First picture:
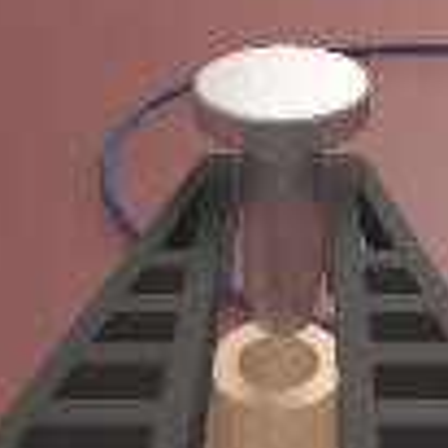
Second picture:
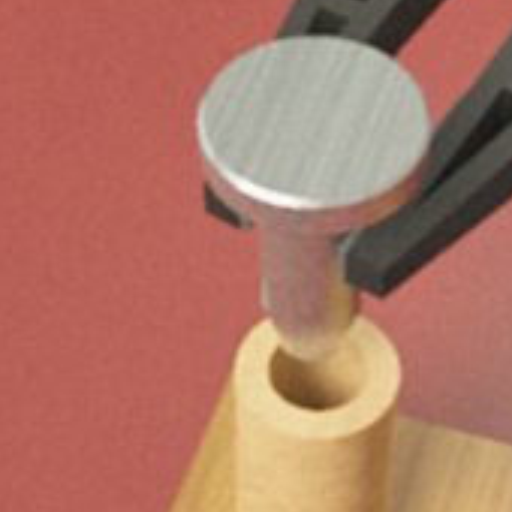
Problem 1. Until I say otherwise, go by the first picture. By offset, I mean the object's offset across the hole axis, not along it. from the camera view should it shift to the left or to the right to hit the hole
to the left
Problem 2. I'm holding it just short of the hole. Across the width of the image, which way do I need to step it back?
To the left.
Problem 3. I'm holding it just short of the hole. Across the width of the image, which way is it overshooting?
To the right.
